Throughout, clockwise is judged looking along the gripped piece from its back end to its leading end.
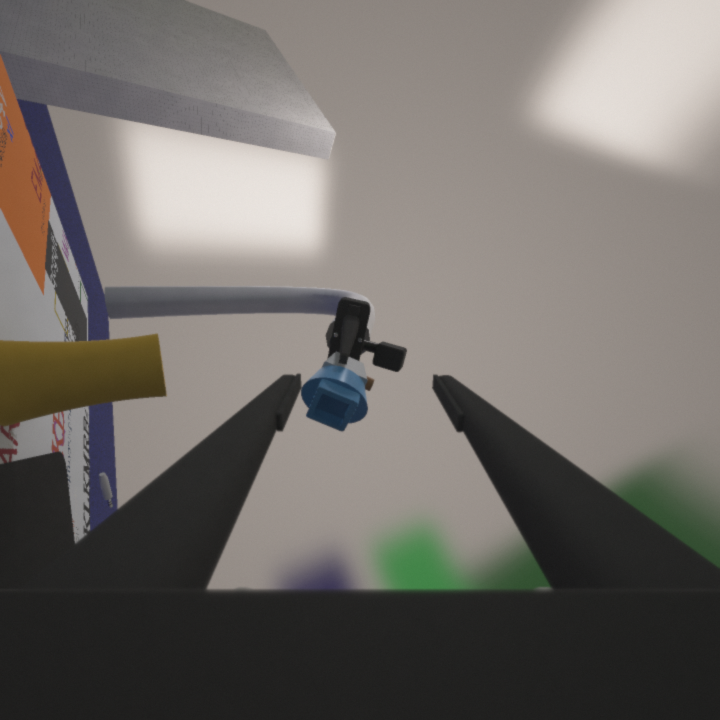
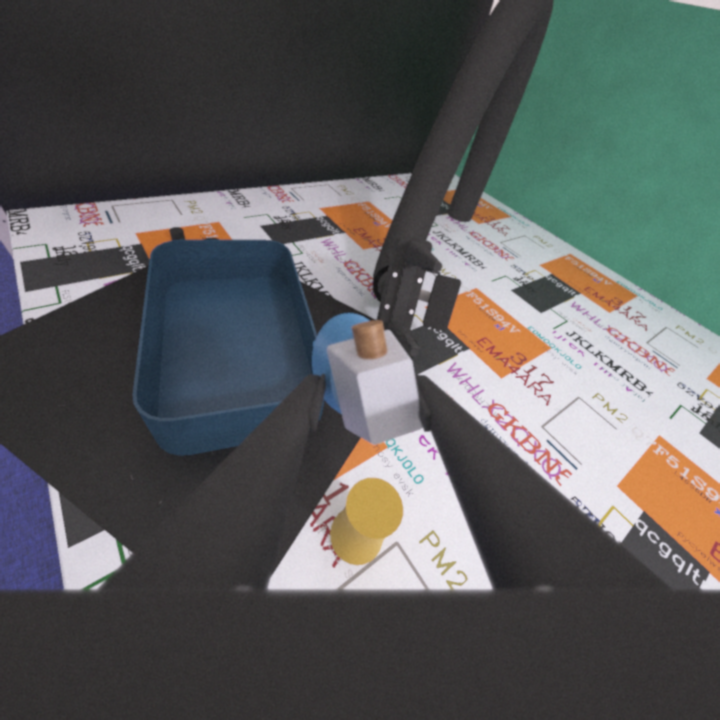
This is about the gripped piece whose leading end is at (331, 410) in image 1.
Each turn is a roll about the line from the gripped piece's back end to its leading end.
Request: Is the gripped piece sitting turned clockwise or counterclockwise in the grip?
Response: Counterclockwise
